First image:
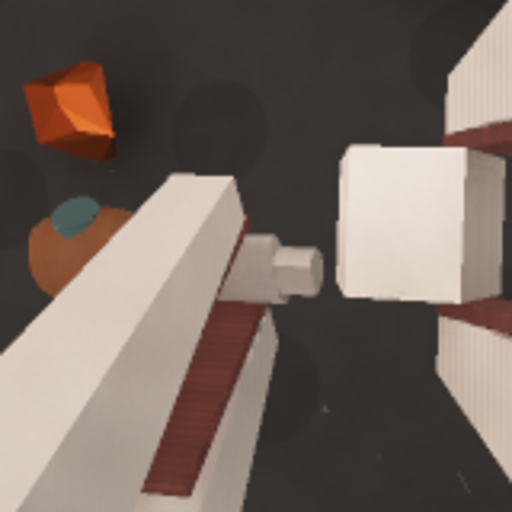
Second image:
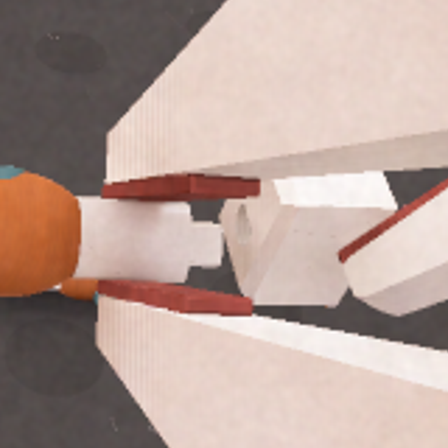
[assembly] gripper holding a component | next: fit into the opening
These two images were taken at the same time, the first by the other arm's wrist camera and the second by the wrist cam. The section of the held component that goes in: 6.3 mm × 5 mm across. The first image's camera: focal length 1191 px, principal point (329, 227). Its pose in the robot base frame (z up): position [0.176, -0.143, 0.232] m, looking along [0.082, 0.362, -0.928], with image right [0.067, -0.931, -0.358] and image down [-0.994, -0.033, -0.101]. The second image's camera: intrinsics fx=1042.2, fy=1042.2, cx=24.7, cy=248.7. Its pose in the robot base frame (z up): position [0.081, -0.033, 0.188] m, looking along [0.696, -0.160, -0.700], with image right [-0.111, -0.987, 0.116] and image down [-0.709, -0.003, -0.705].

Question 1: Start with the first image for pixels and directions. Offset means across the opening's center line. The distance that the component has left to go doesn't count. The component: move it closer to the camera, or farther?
Farther
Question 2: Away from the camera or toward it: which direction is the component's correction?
Away from the camera.
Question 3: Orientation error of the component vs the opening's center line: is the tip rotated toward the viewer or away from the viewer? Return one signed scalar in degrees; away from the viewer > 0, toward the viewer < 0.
3
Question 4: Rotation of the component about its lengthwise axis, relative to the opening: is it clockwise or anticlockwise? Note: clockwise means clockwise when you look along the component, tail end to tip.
Clockwise
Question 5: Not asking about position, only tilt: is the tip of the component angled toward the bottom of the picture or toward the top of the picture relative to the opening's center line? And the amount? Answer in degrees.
0°
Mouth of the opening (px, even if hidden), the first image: (368, 227)
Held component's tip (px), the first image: (316, 272)
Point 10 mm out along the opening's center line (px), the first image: (298, 224)
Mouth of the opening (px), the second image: (243, 225)
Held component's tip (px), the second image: (217, 245)
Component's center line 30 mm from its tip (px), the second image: (15, 233)
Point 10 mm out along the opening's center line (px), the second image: (180, 223)
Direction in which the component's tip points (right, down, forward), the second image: [0.97, 0.05, 0.22]
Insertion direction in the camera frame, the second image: [0.98, 0.02, 0.18]
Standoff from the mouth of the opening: 6.3 mm
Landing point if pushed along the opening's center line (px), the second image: (258, 246)
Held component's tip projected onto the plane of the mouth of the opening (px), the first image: (361, 274)
